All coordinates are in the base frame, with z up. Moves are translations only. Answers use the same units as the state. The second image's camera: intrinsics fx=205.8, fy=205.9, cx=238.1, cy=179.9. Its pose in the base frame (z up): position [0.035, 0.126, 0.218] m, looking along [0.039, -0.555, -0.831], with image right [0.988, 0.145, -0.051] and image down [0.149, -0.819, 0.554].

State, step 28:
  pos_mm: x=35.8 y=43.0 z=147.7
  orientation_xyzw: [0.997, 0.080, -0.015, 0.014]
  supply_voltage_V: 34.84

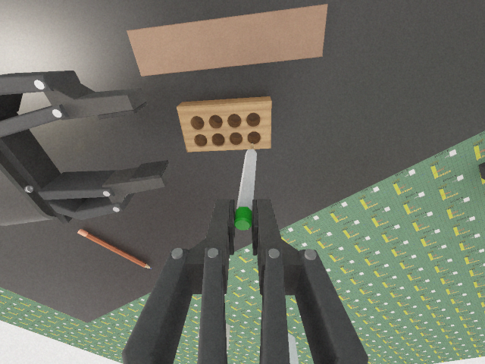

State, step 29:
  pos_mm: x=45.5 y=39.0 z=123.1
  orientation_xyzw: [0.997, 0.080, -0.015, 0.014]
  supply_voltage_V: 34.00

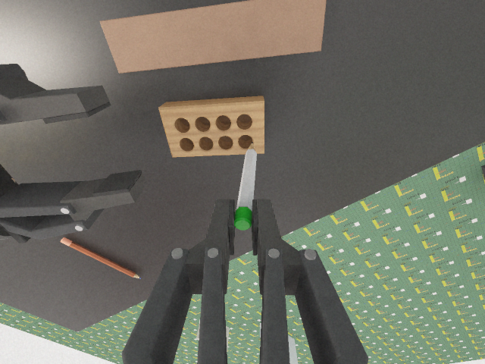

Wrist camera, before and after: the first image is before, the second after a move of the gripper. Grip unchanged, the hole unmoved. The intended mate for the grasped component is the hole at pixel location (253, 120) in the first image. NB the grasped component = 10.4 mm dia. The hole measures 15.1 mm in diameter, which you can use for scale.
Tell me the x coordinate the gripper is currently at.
45.5
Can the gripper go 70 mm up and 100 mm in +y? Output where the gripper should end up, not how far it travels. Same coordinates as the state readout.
x=45.5 y=139.0 z=193.1
